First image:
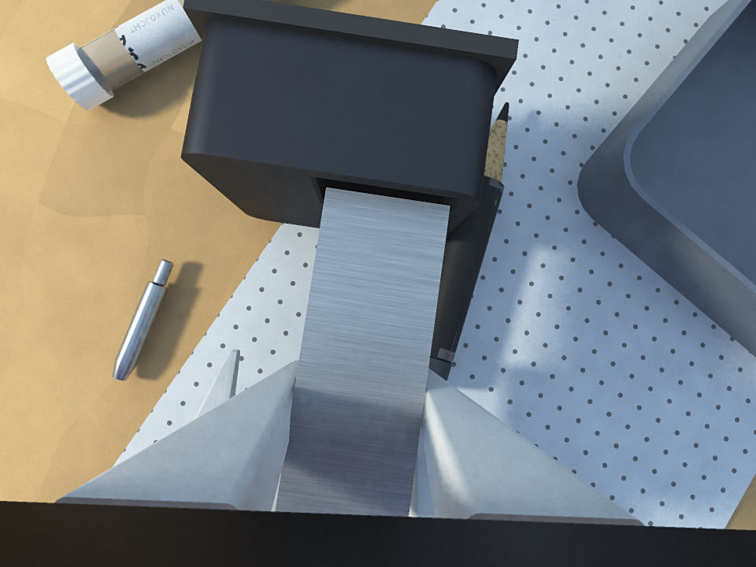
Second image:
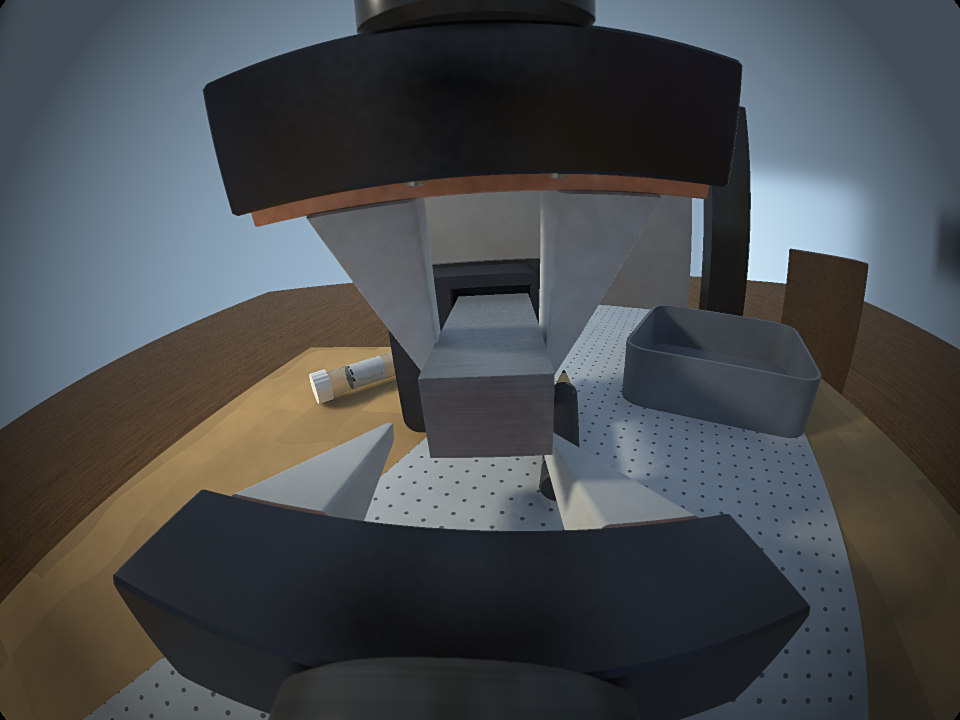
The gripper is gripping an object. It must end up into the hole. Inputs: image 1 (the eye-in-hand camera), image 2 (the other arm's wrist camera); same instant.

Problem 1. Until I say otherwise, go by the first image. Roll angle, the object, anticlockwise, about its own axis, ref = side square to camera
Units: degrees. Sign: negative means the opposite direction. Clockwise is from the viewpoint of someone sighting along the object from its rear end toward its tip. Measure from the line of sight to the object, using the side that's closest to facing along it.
-1
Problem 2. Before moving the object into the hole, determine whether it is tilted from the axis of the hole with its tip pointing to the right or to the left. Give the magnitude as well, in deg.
0 degrees
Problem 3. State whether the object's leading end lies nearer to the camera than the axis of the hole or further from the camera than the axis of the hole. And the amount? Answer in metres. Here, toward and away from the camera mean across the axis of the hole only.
further, 0.0008 m
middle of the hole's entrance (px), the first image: (383, 201)
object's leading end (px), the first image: (386, 206)
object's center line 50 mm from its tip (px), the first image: (361, 373)
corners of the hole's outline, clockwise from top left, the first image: (313, 177), (457, 199), (440, 220), (322, 202)
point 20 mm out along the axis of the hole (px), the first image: (373, 267)
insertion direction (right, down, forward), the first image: [0.14, -0.99, 0.09]
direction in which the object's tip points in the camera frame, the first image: [0.14, -0.99, 0.09]
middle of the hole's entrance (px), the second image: (492, 316)
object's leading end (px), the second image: (494, 319)
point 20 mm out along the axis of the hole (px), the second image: (491, 328)
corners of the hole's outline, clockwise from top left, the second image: (451, 290), (530, 286), (531, 342), (456, 345)
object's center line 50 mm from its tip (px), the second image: (492, 355)
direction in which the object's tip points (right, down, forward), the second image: [0.05, -0.38, 0.92]
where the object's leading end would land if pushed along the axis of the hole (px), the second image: (494, 318)
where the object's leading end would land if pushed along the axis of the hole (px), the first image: (386, 202)
